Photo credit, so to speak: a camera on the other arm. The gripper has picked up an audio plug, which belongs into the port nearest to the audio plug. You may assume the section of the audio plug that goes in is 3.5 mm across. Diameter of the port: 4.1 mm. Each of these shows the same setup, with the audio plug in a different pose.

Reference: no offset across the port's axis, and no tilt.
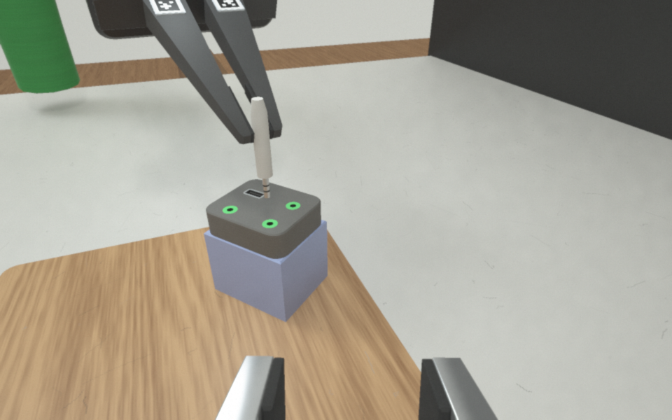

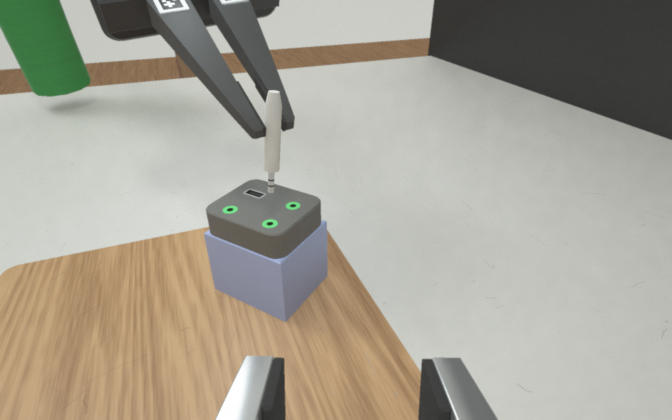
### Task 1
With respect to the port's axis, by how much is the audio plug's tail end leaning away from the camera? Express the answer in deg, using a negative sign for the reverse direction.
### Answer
3
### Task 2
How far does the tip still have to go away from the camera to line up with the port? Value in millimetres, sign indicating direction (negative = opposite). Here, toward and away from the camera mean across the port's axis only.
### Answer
-0.7
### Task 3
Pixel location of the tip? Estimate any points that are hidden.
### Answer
[270, 192]
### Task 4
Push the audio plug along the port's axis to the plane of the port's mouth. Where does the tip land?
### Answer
[273, 222]

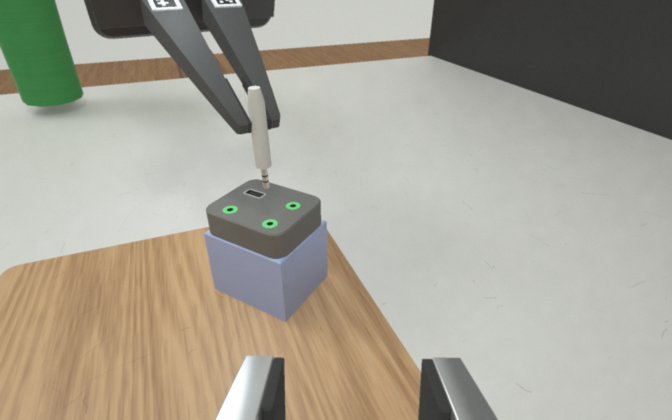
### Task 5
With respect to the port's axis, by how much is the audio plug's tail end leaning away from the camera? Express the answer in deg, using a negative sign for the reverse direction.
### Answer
-2
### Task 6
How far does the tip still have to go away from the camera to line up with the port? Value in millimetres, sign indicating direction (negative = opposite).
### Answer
-0.3
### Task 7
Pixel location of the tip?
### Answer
[266, 187]
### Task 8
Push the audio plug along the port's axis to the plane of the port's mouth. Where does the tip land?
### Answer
[269, 223]

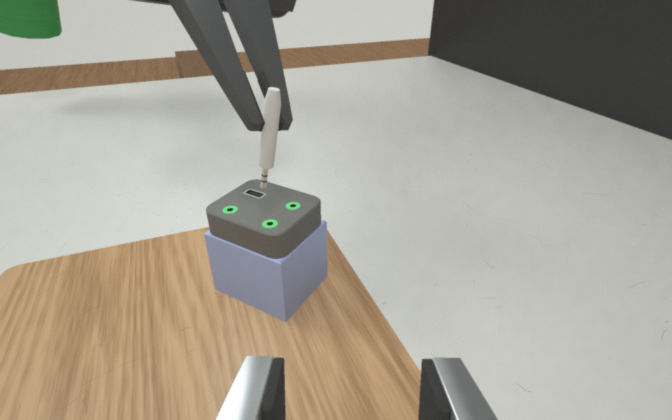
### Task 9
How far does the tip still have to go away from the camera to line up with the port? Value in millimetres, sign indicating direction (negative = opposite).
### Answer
-2.9
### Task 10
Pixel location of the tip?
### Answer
[263, 187]
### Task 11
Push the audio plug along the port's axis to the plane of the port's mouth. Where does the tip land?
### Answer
[266, 221]

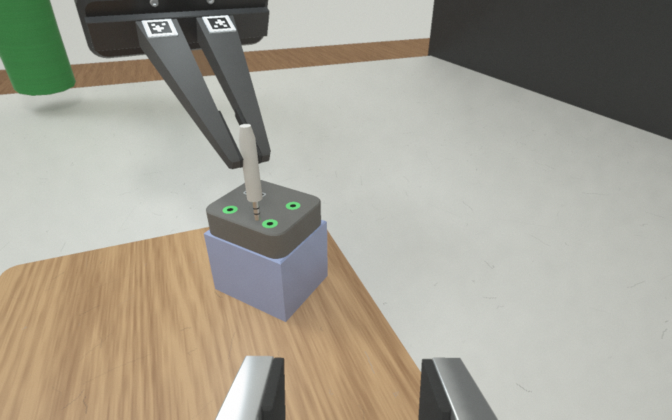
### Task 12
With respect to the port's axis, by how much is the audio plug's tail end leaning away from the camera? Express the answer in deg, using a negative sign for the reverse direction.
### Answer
2
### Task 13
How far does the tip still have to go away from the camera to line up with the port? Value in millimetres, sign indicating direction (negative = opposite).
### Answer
0.4
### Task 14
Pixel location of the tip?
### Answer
[257, 219]
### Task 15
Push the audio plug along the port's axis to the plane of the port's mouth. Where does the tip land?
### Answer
[258, 225]

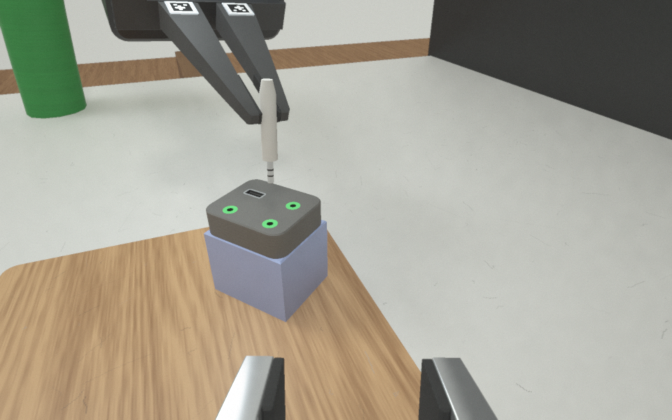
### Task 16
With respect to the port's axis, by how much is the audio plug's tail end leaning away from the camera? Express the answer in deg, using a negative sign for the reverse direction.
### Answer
6
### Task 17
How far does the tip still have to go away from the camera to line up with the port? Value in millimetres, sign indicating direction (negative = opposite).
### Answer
-3.6
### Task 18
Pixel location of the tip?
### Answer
[270, 183]
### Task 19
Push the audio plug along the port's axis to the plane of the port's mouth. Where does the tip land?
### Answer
[274, 219]

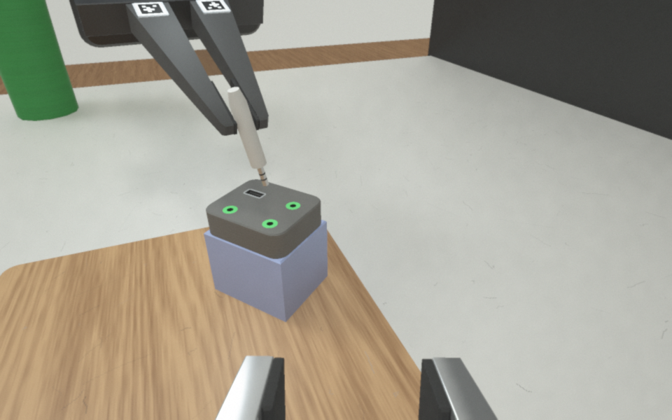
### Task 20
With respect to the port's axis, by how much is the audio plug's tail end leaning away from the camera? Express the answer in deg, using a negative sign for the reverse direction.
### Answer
-6
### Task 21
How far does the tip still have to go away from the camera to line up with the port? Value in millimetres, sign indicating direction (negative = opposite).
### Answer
0.0
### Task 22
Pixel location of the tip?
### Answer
[266, 185]
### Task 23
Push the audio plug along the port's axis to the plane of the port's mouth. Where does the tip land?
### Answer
[269, 223]
